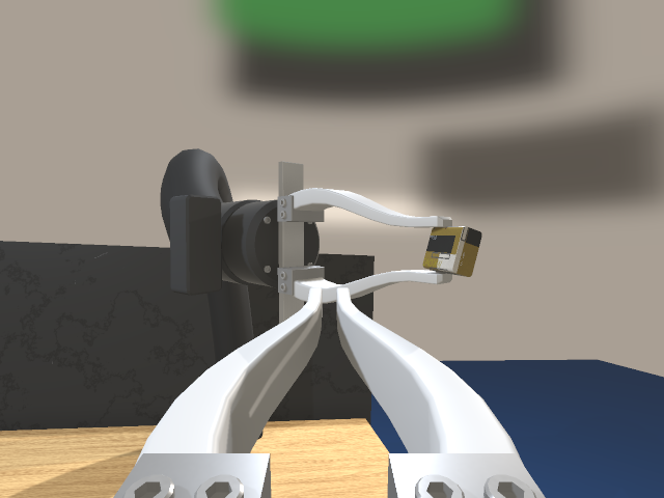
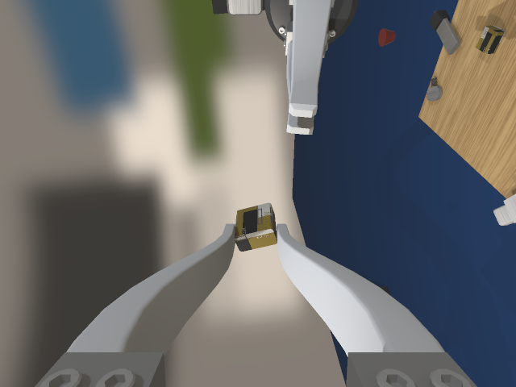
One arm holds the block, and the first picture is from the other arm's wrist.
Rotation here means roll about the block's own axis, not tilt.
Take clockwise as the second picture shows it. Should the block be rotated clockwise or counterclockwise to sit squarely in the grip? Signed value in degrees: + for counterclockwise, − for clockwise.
-17
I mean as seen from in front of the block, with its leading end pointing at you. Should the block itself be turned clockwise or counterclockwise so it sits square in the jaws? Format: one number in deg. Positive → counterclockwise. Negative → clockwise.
17
